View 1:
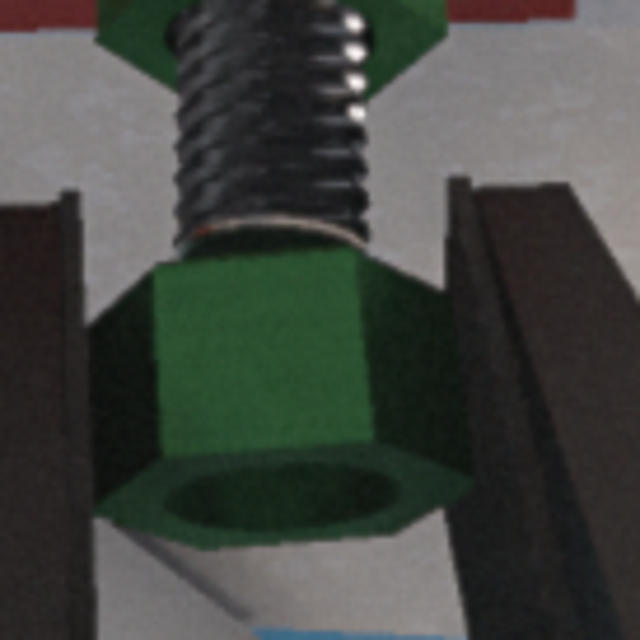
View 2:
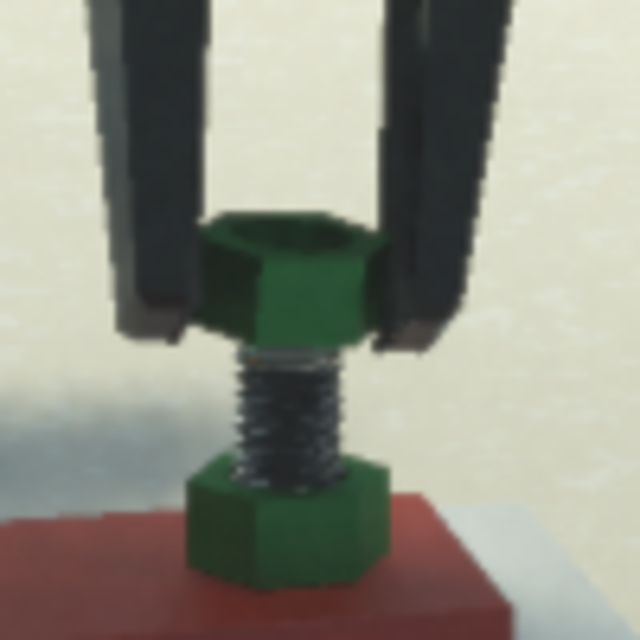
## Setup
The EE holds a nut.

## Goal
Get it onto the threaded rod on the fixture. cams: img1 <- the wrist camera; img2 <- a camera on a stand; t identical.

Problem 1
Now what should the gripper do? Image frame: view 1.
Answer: Tilt the nut's rear end 4 deg left, pivoting on its leading end. Then push it straight on.
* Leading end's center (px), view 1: [267, 308]
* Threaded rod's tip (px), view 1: [272, 267]
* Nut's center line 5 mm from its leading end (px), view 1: [279, 446]
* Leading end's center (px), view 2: [285, 325]
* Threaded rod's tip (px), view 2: [289, 348]
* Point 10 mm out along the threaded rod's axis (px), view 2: [289, 213]
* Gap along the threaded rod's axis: 1.7 mm
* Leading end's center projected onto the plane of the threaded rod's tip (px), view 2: [285, 347]
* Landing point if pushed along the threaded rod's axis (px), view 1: [267, 264]
